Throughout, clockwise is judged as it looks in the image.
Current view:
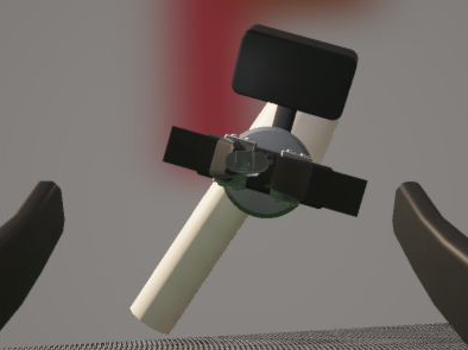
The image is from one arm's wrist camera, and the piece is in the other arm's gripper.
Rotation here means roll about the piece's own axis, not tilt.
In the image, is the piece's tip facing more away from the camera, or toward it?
toward

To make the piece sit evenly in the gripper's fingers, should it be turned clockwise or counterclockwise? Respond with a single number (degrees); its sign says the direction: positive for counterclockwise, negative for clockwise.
-17

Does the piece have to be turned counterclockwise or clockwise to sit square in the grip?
clockwise
